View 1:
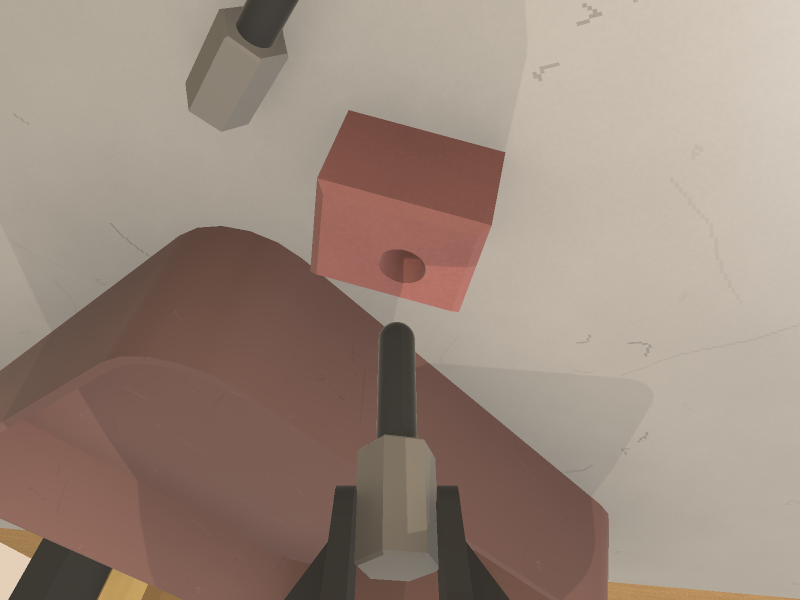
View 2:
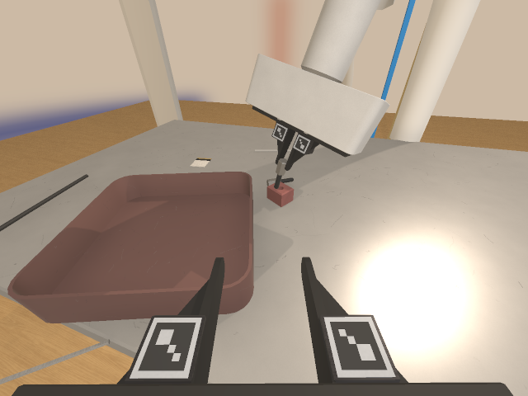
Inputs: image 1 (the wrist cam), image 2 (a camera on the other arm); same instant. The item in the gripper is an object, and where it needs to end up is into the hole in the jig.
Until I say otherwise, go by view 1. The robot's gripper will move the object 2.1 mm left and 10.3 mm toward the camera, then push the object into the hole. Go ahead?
No. Swing the object's rear end 12 degrees left and 4 degrees away from the camera, pivoting on its tip. Then make that move, and guide it straight in.
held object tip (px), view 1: [396, 326]
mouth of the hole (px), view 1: [401, 266]
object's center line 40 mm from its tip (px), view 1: [396, 547]
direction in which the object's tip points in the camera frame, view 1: [0.00, -0.75, 0.66]
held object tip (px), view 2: [275, 188]
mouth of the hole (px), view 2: [280, 188]
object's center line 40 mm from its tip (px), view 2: [283, 162]
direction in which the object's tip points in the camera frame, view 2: [-0.17, 0.72, 0.67]
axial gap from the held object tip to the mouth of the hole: 5.1 mm
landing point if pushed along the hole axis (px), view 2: [275, 191]
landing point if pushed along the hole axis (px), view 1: [402, 304]
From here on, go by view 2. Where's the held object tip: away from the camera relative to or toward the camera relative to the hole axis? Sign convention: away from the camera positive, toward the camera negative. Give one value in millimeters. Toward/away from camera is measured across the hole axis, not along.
-8.6
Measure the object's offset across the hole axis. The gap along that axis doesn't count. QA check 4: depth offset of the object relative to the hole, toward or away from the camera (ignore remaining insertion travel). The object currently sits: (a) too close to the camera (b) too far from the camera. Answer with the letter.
a
